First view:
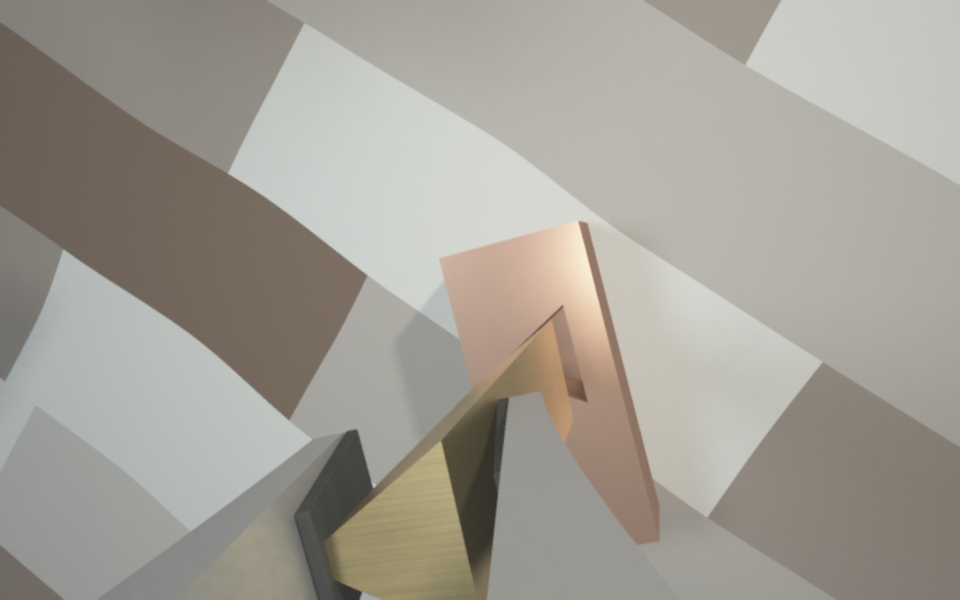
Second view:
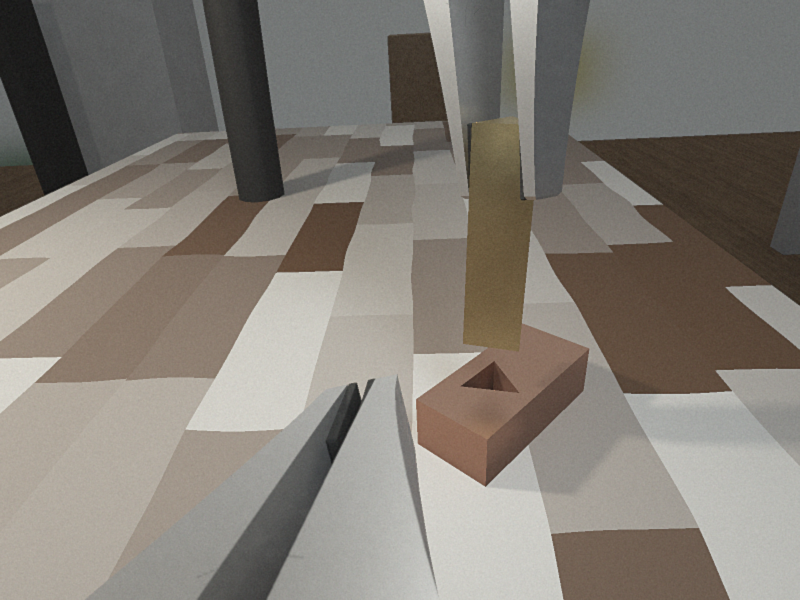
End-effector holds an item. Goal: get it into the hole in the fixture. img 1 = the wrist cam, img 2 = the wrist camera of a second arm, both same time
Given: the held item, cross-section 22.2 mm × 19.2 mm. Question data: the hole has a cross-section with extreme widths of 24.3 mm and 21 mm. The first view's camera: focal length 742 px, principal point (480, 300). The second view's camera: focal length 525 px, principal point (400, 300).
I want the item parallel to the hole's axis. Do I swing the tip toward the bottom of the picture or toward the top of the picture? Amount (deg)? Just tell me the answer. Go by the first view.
2 deg down
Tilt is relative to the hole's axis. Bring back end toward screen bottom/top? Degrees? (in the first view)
Toward screen top, 2°
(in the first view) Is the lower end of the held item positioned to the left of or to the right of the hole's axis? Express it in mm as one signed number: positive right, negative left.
0.0
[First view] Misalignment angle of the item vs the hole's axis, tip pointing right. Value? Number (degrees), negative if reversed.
0
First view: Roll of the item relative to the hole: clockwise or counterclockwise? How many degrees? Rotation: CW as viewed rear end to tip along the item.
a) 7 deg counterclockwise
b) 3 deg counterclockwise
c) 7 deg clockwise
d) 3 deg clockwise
d
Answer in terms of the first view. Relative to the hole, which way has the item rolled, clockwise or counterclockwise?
Clockwise
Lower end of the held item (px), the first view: (533, 374)
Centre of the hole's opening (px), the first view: (547, 359)
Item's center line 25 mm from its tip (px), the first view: (512, 404)
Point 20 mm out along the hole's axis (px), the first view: (533, 374)
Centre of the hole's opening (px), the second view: (491, 379)
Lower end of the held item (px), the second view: (492, 339)
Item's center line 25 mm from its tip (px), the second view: (496, 283)
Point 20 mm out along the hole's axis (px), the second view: (492, 339)
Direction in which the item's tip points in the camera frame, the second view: [0.02, 0.90, 0.44]
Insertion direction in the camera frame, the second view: [0.05, 0.88, 0.47]
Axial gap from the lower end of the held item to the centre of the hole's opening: 19.9 mm
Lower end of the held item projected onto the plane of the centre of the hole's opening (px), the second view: (491, 379)
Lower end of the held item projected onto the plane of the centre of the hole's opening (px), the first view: (547, 359)
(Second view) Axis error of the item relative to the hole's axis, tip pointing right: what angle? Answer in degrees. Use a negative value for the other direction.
-2
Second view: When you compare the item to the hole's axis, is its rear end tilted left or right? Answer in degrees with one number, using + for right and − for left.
+2
